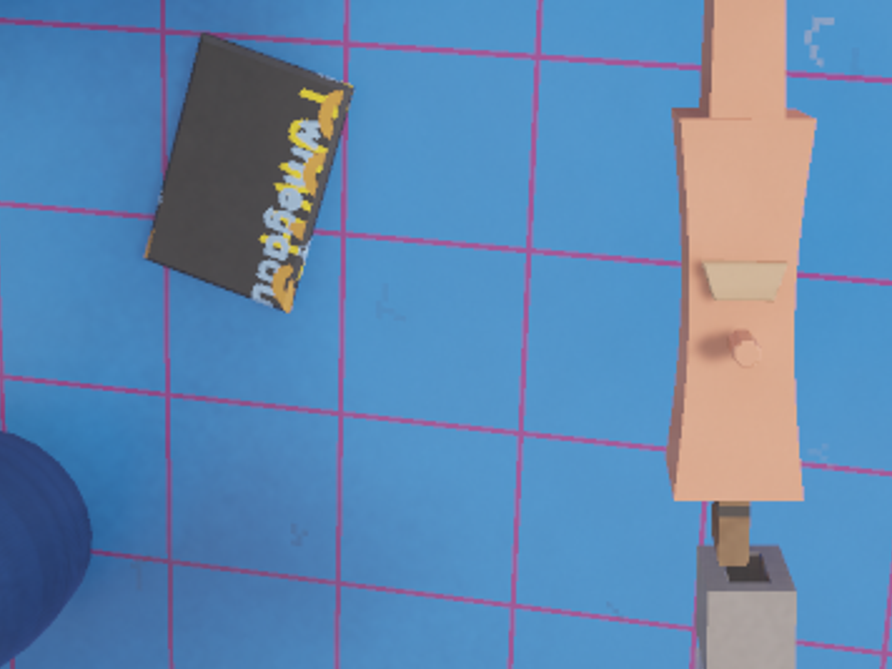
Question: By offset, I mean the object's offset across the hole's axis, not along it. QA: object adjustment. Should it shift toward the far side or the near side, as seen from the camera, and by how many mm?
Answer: Far side, 2 mm
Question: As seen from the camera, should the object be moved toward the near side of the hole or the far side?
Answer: far
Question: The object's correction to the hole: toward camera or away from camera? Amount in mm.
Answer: Away from camera, 2 mm.
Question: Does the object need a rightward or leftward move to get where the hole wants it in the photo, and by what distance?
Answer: Rightward, 1 mm
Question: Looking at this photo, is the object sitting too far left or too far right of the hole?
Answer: It's sitting too far left.
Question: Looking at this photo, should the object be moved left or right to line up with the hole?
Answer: It should be moved right.
